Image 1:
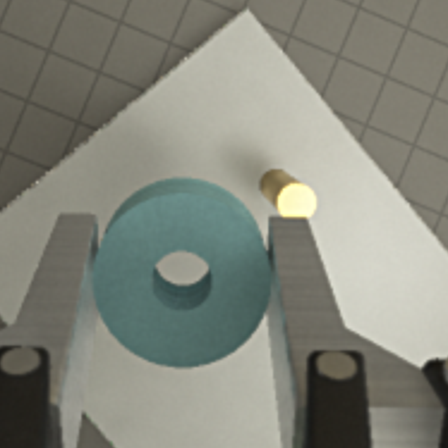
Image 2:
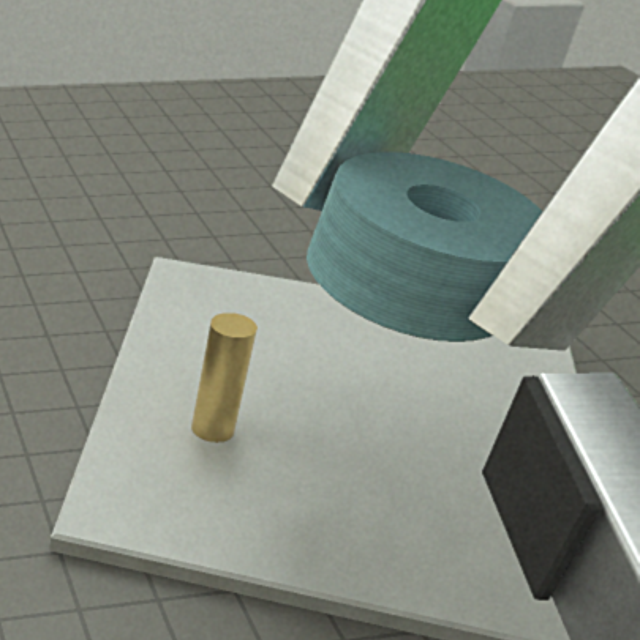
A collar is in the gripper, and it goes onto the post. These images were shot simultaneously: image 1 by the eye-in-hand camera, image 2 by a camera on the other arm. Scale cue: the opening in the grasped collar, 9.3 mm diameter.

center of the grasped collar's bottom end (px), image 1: [182, 257]
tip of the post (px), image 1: [296, 202]
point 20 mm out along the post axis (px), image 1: [322, 224]
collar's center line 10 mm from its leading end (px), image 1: [182, 277]
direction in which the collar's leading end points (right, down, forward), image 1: [0.02, -0.07, 1.00]
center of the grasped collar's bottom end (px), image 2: [407, 282]
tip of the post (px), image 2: [233, 324]
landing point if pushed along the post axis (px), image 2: [374, 387]
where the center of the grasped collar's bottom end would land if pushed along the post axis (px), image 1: [175, 235]
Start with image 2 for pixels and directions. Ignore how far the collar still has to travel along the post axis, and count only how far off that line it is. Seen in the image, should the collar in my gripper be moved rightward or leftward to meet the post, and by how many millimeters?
Leftward, 21.9 mm
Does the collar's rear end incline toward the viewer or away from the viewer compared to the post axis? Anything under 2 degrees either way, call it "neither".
neither
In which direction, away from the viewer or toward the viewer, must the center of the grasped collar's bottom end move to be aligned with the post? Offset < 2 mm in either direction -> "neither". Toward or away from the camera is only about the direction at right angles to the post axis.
away
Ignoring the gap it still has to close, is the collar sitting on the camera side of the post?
Yes
